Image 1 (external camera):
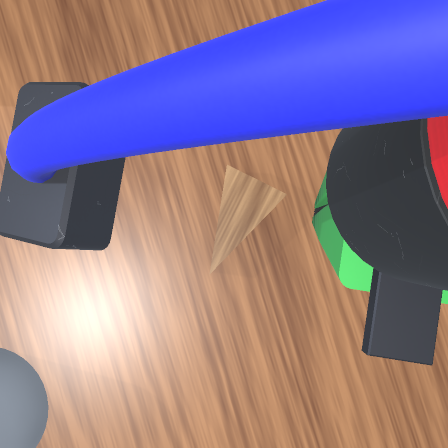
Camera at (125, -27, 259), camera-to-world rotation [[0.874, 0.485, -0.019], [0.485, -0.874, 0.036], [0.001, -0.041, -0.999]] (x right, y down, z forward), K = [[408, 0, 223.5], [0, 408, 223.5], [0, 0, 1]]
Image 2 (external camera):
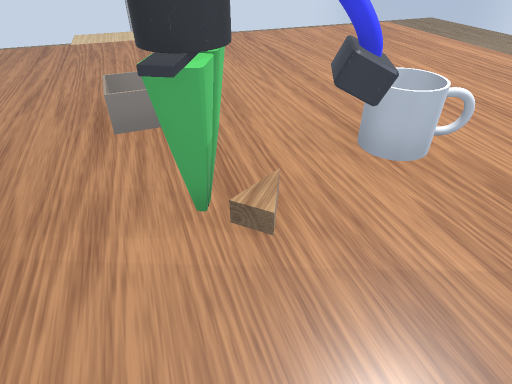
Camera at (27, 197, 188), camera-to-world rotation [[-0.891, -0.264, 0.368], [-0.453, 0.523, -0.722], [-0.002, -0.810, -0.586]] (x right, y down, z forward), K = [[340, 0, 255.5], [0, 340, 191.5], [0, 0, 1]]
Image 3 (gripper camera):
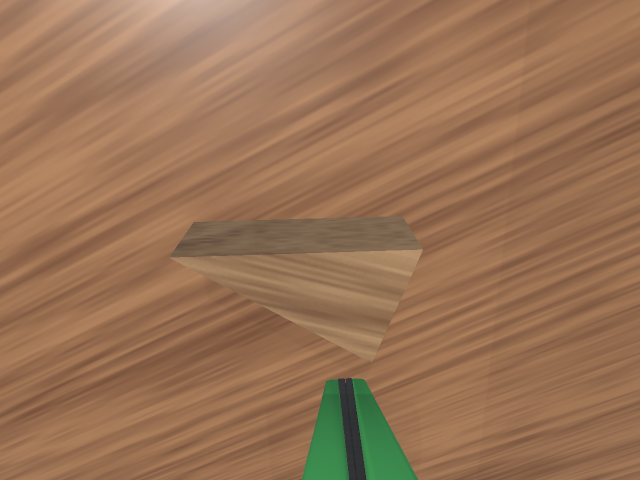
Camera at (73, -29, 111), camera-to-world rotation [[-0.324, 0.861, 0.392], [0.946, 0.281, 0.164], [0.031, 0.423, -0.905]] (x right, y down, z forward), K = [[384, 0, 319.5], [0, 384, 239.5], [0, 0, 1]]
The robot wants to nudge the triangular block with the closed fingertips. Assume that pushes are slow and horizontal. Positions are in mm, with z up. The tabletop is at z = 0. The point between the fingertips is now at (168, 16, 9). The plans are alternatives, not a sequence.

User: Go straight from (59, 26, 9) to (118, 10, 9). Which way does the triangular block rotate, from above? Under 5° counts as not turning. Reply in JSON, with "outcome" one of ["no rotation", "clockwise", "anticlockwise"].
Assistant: {"outcome": "clockwise"}

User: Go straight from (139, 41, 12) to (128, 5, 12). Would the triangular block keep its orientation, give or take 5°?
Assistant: Yes

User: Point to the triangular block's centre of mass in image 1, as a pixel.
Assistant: (240, 212)
